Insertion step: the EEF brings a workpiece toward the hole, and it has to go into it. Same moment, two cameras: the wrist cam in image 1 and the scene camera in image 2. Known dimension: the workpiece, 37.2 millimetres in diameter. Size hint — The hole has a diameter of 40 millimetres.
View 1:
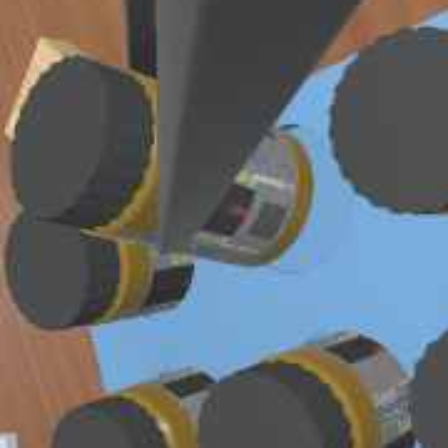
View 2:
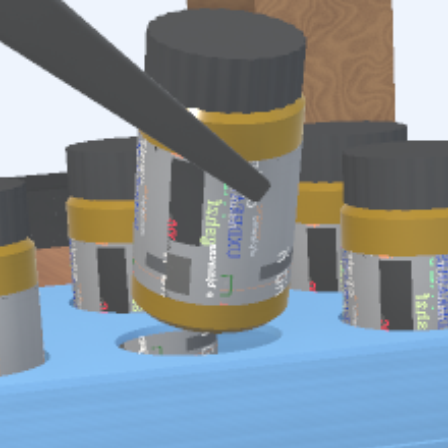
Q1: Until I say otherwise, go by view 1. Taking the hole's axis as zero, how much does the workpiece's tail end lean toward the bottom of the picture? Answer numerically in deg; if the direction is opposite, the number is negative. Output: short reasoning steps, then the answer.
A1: Leading end at x=261, y=198
50 mm back along its center line: x=112, y=153
If it were straight, that would be at x=127, y=209
The difference has a component of 57.3 px toward the top of the picture
At about 4.59 px/mm, that's 57.3 / 4.59 = 12.5 mm
Its tail end leans asin(12.5 / 50) = 14° that way, so its leading end points toward the bottom of the picture
Final answer: -14

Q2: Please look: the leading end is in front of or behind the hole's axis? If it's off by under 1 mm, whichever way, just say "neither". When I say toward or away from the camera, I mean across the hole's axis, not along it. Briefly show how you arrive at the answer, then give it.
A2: View 1: leading end at x=261, y=198, hole at x=289, y=199
View 2: leading end at x=209, y=302, hole at x=198, y=337
Let g be the gap along the axis, d the offset away from view 1's camera, and s the offset downward in view 1
s ≈ -1.0 mm
In view 1 it looks 7.1 mm out along the axis: 0.55 g + 0.83 d = 7.1
In view 2 it looks 8.1 mm out along the axis: 0.98 g + 0.2 s = 8.1
Solving: g = 8.5 mm, d = 2.9 mm
Final answer: behind

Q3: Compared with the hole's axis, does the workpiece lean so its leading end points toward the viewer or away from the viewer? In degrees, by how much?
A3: 6° toward
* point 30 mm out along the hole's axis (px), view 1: x=220, y=205
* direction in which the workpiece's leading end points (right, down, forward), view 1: [0.71, 0.17, 0.68]
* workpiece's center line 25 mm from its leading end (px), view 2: x=215, y=203
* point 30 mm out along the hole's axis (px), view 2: x=191, y=211
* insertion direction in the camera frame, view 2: [0.04, 0.95, 0.31]
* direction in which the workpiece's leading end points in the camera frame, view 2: [-0.08, 0.85, 0.53]
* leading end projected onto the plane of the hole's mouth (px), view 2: x=211, y=337
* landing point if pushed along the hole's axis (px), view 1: x=280, y=196

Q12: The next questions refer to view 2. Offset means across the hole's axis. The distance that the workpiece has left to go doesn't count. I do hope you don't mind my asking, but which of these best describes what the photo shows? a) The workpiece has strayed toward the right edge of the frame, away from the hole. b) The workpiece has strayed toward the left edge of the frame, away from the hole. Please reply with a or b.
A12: a

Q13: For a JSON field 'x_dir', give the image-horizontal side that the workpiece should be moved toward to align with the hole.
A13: left
